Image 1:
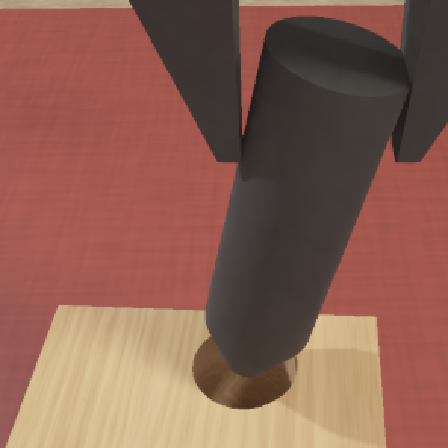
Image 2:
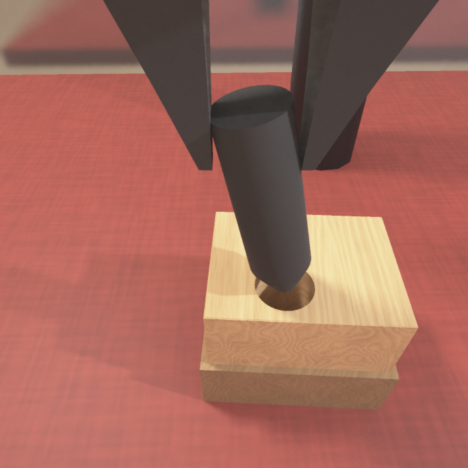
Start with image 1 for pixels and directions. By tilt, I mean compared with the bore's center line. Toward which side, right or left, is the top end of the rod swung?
right
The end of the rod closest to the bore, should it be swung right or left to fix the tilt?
It should be swung right.
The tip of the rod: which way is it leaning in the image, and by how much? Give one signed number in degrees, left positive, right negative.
12.3°
